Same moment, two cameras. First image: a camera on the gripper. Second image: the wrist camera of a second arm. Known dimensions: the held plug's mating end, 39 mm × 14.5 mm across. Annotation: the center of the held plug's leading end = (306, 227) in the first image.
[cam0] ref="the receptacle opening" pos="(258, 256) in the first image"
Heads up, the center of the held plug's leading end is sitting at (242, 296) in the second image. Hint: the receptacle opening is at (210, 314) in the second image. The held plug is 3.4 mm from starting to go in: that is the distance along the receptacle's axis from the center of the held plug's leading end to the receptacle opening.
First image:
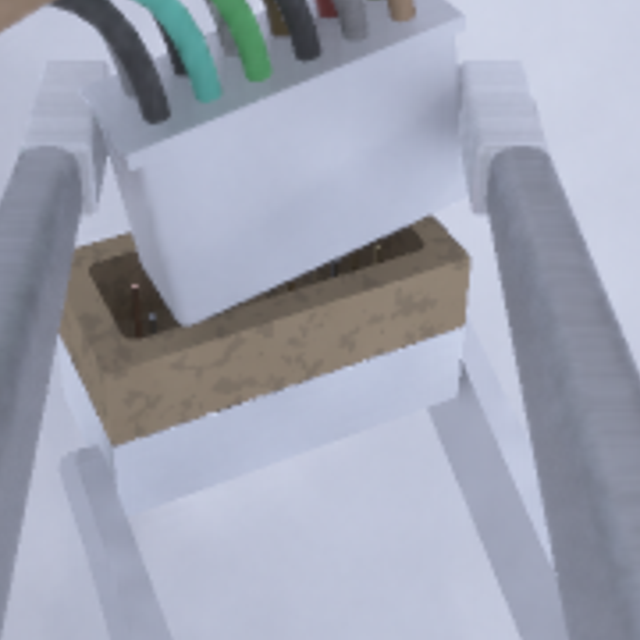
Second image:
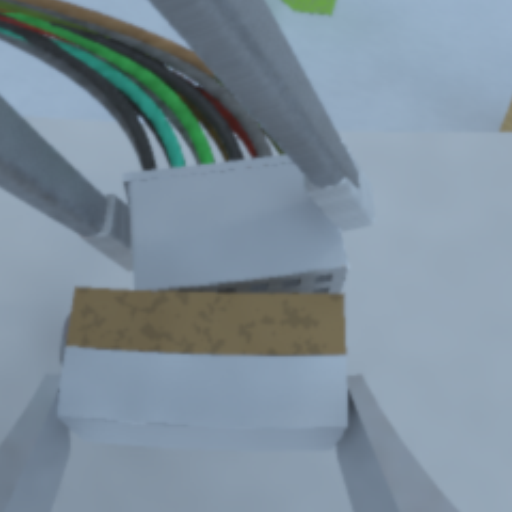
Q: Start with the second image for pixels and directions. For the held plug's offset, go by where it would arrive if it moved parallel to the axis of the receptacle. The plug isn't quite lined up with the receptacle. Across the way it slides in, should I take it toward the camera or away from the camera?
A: away

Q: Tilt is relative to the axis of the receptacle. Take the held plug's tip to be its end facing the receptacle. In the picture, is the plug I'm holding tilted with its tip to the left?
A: No

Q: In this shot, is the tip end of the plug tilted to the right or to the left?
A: It's tilted to the right.

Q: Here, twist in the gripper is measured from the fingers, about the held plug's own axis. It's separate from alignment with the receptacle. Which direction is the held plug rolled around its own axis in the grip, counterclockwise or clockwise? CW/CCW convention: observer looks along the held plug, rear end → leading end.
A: Counterclockwise

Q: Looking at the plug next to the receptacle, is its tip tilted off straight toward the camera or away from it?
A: Its tip is tilted off toward the camera.

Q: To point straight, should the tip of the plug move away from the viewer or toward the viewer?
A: away

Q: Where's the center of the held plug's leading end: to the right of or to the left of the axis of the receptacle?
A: Right

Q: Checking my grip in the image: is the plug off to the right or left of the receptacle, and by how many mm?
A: Right, 6 mm
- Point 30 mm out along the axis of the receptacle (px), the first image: (255, 44)
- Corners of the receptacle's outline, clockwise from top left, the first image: (84, 265), (371, 182), (429, 247), (126, 343)
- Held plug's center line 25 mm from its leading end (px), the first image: (273, 58)
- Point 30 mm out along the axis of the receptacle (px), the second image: (217, 178)
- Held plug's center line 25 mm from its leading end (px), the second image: (226, 185)
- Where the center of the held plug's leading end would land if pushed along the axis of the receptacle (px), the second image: (242, 313)
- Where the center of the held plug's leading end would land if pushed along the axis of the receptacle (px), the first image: (305, 249)

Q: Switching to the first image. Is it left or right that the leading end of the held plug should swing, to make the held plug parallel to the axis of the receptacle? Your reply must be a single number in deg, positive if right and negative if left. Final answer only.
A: -9.0

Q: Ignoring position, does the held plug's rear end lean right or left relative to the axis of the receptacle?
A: Left
